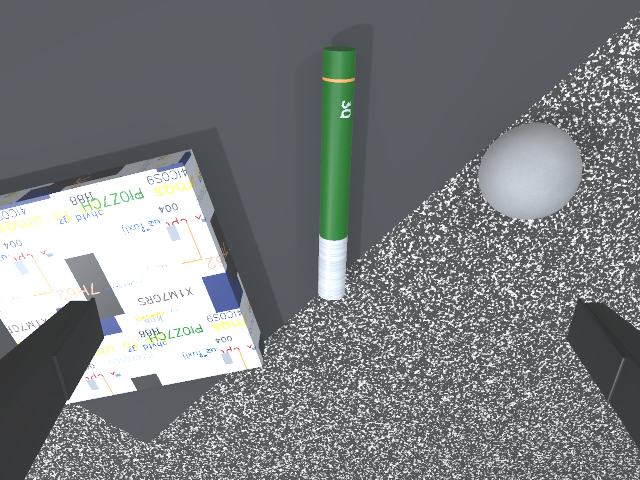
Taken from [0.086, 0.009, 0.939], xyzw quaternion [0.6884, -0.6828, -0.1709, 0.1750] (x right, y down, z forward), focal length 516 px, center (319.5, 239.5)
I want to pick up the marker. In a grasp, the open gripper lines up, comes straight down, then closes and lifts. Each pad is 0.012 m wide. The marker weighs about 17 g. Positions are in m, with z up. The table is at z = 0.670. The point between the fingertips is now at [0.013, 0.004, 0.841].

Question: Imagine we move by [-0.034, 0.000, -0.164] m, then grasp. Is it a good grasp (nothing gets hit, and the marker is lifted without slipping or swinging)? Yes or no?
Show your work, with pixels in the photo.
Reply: Open fingertips: [224, 185] and [426, 186]
Their height above the table: 0.007 m
Way in: clear.
The fingers overlap it by 0.009 m from their tips.
Width at the pads: 0.015 m
Once gripped, the pads press on it head-on.
Weight: about 17 g
Center of mass: [335, 185], 0.000 m horizontally from the middle of where it's gripped
The pads can hold that.
Answer: Yes

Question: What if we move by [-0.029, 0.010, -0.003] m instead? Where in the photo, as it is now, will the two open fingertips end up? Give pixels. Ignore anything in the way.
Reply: [87, 398] and [503, 399]

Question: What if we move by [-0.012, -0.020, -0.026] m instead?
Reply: [212, 295] and [593, 296]

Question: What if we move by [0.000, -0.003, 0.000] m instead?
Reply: [112, 318] and [584, 319]

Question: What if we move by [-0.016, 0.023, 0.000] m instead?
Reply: [18, 369] and [463, 370]

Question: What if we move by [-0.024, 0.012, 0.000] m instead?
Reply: [71, 394] and [502, 395]

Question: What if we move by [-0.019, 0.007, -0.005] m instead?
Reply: [92, 364] and [517, 365]

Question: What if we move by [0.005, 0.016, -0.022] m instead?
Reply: [64, 251] and [478, 253]
